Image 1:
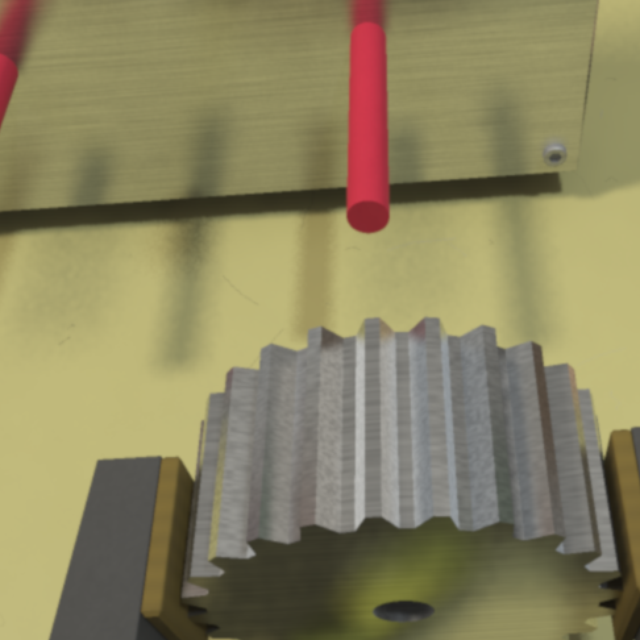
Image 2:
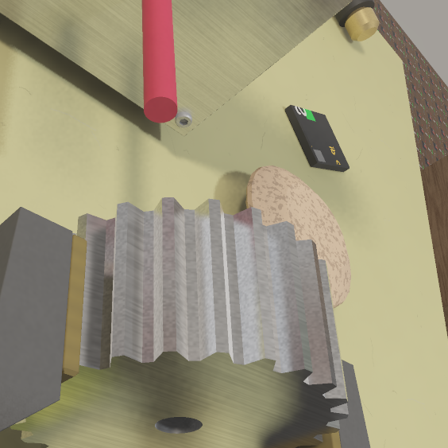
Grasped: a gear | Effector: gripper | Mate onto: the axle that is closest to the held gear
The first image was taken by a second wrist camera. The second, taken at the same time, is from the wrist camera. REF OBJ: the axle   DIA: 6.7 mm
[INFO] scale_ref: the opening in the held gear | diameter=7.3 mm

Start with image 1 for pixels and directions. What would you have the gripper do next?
Move the gear 4.2 mm left and 1.7 mm closer to the camera. Then guide it straight on.
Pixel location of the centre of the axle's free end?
(368, 217)
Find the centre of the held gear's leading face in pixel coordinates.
(399, 440)
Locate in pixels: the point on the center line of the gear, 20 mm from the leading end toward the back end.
(402, 582)
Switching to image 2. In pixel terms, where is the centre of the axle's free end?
(160, 110)
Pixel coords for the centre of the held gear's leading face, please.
(176, 293)
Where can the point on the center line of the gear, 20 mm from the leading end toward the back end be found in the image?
(178, 402)
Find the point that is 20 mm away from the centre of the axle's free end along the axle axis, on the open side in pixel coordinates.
(163, 187)
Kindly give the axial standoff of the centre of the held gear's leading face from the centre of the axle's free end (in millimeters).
40.3 mm
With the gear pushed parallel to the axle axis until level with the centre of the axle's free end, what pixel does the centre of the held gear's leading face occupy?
(168, 125)
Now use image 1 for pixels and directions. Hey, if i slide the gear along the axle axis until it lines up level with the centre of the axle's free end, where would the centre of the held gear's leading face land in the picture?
(394, 225)
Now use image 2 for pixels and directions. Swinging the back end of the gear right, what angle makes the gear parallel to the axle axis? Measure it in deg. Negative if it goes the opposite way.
1
